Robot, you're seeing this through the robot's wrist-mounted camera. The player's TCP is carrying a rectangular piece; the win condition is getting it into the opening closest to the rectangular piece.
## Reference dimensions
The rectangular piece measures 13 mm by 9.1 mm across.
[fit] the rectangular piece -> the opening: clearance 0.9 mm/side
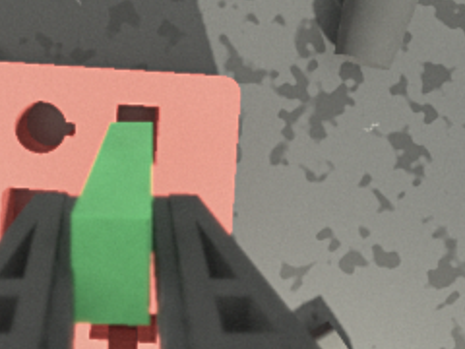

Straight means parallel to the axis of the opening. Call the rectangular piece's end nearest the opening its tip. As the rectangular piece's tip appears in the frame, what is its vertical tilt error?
Tip tilted up
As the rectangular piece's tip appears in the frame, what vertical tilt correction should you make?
Tip tilted down
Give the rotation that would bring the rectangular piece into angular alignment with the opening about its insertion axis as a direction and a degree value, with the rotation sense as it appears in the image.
clockwise 4 deg
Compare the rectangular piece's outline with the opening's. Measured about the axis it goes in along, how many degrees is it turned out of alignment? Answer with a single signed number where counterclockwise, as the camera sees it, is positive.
+4 degrees
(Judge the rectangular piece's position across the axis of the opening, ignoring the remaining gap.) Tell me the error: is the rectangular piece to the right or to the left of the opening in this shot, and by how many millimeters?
To the left, 1.5 millimeters
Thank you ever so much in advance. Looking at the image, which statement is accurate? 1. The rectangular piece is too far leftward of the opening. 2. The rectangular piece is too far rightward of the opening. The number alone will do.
1
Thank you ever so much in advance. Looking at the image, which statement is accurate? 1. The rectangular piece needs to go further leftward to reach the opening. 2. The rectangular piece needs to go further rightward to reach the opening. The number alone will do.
2
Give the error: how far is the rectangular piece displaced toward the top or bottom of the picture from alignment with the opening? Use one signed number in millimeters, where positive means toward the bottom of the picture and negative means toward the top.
+1.9 mm
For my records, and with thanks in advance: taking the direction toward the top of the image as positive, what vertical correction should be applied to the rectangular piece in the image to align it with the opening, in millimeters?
+1.9 mm
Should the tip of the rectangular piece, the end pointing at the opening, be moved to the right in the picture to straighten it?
No
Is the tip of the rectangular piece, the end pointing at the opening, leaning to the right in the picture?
Yes
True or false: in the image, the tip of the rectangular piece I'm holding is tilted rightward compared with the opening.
True
